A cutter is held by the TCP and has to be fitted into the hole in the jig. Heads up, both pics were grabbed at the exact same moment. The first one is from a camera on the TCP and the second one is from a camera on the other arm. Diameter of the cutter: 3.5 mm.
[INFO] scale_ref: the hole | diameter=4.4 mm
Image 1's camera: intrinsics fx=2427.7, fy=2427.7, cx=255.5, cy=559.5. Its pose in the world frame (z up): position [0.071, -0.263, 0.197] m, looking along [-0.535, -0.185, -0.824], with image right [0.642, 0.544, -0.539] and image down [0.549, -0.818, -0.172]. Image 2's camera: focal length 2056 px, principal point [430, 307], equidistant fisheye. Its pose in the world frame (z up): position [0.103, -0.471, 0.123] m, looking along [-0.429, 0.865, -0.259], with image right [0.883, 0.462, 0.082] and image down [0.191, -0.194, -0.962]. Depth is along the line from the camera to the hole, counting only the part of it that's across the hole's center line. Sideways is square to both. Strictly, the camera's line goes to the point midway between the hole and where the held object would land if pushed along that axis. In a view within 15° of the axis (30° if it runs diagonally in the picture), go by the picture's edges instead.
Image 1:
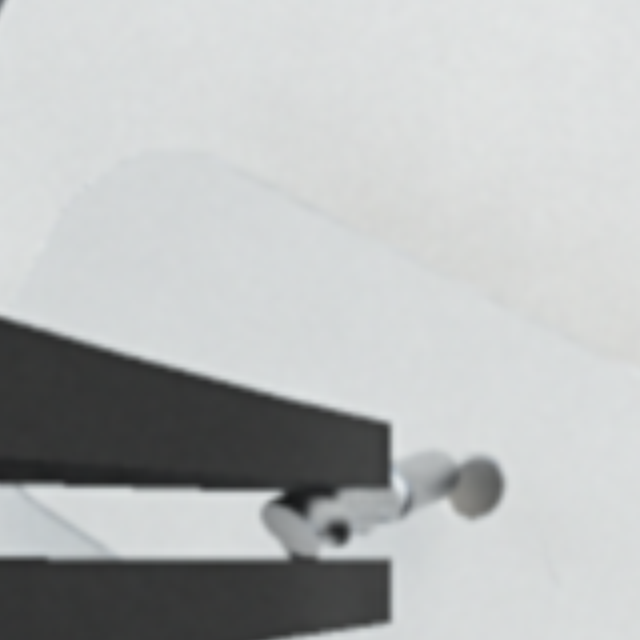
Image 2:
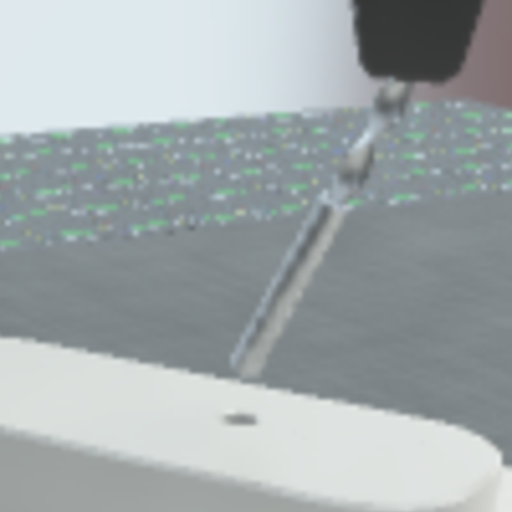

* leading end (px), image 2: [243, 369]
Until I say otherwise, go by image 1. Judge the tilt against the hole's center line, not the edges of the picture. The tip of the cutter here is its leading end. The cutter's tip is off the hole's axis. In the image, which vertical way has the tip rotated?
Up
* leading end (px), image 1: [434, 474]
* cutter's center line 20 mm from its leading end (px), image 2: [321, 226]
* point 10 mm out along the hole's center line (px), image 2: [243, 333]
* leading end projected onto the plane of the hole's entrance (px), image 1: [474, 491]
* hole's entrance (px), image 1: [472, 487]
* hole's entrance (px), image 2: [238, 417]
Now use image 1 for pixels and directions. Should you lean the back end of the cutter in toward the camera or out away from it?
away
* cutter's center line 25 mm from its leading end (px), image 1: [379, 496]
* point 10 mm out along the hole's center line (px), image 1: [402, 458]
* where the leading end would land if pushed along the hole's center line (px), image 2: [240, 418]
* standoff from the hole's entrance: 5.9 mm
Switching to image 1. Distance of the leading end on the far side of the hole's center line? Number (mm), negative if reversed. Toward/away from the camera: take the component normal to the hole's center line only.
-0.3
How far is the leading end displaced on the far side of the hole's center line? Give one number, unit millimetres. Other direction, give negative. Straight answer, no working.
-0.3
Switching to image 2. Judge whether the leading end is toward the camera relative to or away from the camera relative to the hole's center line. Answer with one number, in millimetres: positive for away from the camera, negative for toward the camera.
-0.3
